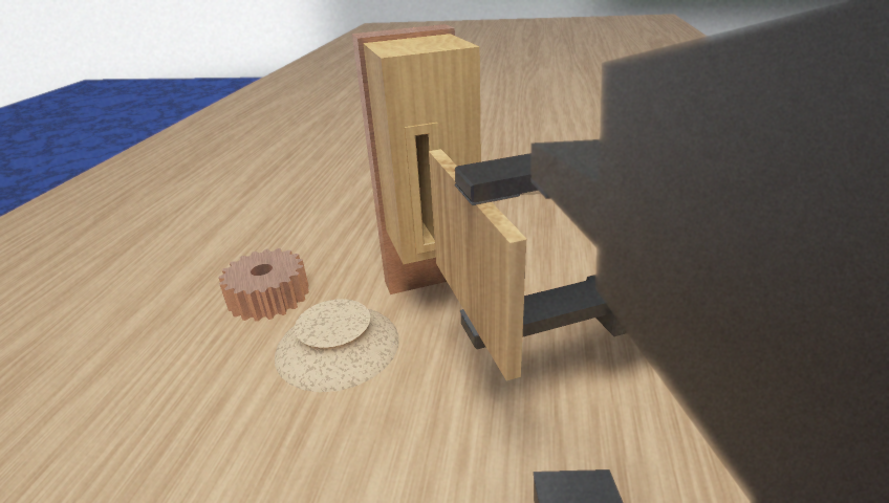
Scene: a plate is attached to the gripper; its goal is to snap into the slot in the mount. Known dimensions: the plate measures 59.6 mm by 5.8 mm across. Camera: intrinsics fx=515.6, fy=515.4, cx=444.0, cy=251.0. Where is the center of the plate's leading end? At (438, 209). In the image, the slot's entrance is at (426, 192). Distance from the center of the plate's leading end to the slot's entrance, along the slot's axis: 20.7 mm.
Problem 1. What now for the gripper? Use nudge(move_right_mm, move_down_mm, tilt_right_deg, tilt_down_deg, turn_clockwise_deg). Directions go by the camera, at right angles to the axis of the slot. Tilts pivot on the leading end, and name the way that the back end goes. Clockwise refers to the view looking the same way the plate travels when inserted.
nudge(0.2, 0.0, 0, 0, 0)
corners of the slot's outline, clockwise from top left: (415, 136), (428, 134), (435, 242), (424, 244)
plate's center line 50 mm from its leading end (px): (477, 262)
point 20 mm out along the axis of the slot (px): (438, 208)
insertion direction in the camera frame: [-0.32, -0.49, 0.82]
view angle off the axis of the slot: 29°
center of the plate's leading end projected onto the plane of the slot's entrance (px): (425, 192)
